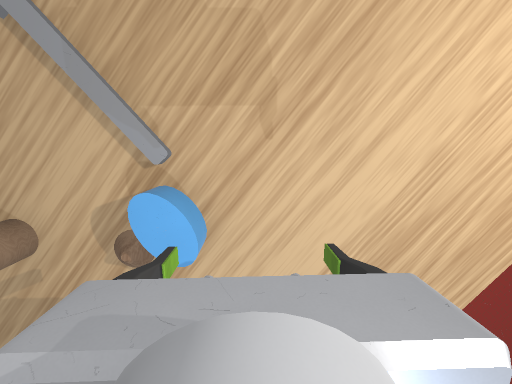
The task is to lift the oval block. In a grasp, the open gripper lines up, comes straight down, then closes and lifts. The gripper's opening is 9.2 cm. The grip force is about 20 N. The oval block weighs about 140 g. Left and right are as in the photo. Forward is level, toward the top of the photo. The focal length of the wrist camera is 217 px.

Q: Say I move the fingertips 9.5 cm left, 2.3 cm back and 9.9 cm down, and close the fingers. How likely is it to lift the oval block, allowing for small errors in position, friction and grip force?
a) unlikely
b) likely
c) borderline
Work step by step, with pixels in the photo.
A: Open fingertips: (121, 232) and (206, 231)
Their height above the table: 2.1 cm
Way in: clear.
The fingers overlap it by 2.2 cm from their tips.
Width at the pads: 5.7 cm
Once gripped, the pads press on it about 15° from head-on.
Weight: about 140 g
Center of mass: (171, 223), 1.0 cm horizontally from the middle of where it's gripped
The pads can hold that.
Answer: b

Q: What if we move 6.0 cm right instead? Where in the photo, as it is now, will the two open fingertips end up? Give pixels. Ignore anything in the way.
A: (273, 254) and (416, 250)

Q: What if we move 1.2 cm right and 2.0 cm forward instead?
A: (195, 225) and (344, 222)
